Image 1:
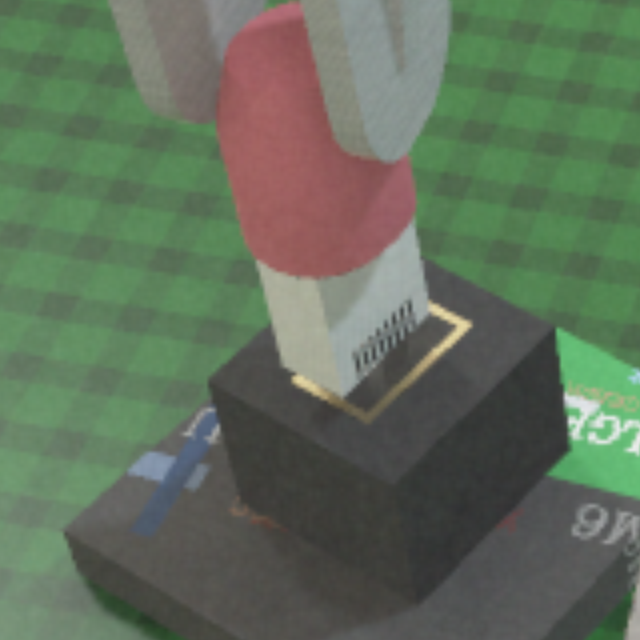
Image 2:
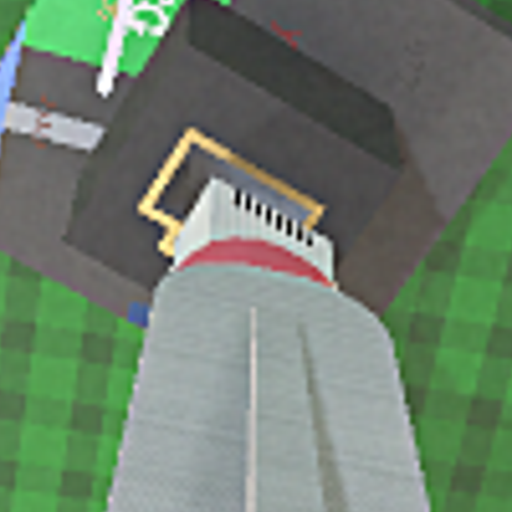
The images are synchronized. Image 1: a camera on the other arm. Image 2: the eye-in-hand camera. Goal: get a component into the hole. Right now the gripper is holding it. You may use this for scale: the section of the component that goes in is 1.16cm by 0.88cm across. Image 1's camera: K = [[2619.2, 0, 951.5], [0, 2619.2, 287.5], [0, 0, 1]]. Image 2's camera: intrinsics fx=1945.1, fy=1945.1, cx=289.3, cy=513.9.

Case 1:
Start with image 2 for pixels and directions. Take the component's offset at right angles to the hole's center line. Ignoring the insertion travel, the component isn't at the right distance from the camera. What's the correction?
Bring it closer to the camera.

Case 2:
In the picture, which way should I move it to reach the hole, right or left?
left
